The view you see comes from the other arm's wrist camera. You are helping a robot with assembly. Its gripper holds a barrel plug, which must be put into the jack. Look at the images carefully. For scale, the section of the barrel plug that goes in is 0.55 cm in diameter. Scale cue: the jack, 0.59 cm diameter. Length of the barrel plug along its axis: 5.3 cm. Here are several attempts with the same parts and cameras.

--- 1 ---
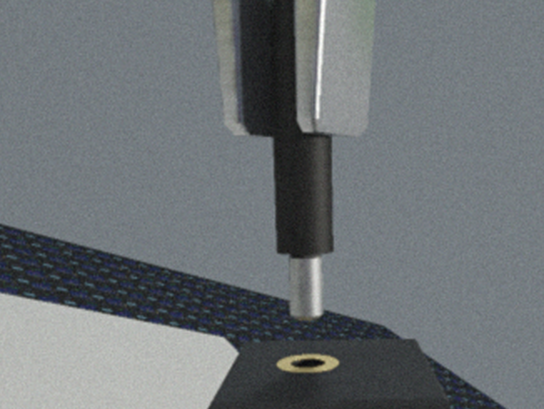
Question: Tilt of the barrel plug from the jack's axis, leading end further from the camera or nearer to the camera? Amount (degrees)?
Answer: 0 degrees

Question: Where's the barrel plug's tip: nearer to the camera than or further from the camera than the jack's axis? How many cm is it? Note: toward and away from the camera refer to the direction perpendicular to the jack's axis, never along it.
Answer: 0.00 cm

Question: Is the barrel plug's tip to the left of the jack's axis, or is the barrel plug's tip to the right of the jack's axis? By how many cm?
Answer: 0.00 cm
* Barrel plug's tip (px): (306, 318)
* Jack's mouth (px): (307, 363)
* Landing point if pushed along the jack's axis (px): (307, 363)

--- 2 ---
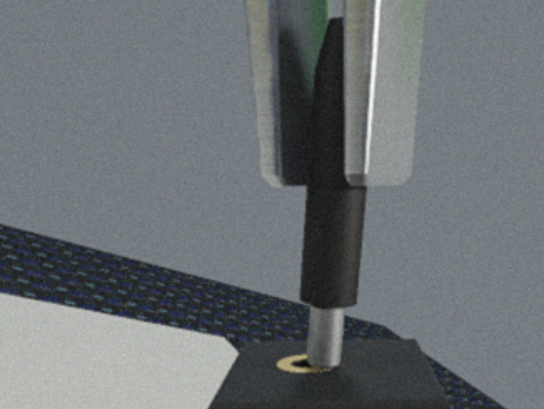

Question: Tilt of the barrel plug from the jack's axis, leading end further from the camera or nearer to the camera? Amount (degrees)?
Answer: Further, 3 degrees

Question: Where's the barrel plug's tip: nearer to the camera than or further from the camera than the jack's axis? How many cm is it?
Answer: Nearer, 0.27 cm

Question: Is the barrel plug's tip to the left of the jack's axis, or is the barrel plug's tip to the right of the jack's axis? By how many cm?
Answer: Right, 0.25 cm
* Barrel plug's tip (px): (323, 365)
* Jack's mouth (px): (307, 363)
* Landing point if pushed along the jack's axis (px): (323, 367)
